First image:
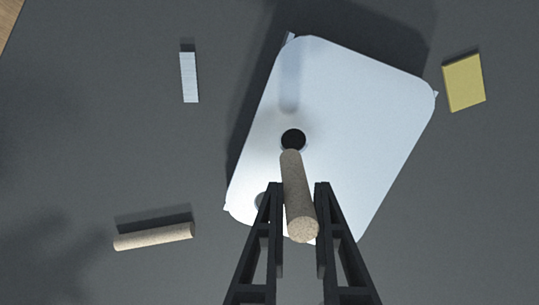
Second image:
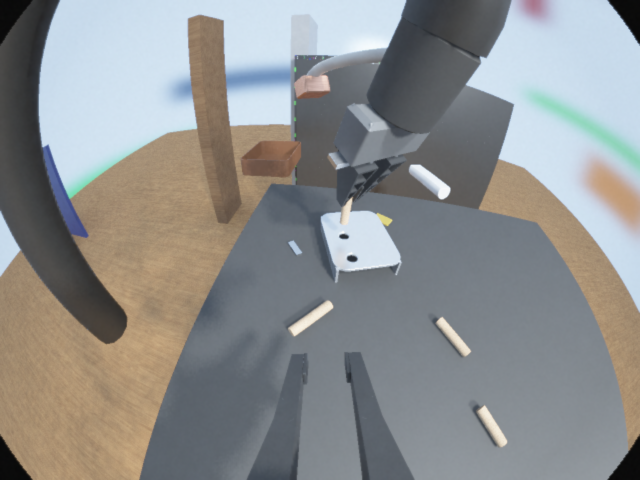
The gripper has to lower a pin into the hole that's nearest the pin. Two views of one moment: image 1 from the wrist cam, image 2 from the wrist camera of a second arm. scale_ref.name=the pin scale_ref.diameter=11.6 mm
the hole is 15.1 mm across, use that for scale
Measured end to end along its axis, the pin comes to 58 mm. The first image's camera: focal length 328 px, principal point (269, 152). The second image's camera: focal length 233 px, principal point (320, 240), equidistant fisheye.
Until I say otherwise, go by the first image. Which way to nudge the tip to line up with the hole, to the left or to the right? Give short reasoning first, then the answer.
Tip at (290, 158), hole at (293, 141)
Gap along the axis ≈ 25.1 mm
Pushed straight in, it lands at (287, 141)
Its miss has a component of 6.2 px to the left
Scale that way ≈ 1.71 px/mm
Offset = 6.2 / 1.71 = 3.6 mm
Answer: right
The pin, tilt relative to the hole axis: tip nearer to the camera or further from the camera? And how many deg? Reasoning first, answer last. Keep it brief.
If it were straight, the pin would be seen about 24° from end-on
It's seen about 26° from end-on
Its tail end leans 26 - 24 = 2° further from the camera, so its tip points nearer to the camera
Answer: nearer, 2 degrees
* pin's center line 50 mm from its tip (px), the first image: (300, 216)
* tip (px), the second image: (343, 222)
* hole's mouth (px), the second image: (344, 235)
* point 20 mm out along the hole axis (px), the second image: (345, 224)
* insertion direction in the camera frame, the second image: [-0.03, 0.75, 0.66]
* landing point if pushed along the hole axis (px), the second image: (342, 236)
